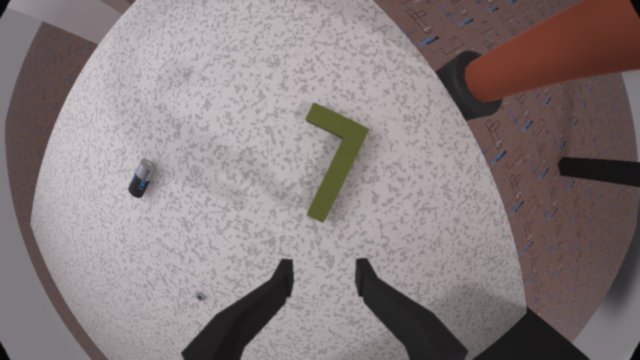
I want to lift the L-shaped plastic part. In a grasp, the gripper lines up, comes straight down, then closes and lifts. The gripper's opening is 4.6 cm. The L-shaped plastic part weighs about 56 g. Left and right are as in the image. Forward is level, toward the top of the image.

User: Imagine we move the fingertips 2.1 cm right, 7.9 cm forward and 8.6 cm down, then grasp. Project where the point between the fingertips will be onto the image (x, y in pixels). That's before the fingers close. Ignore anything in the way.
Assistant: (343, 161)

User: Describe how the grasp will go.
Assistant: It's held firmly, and lifts cleanly.
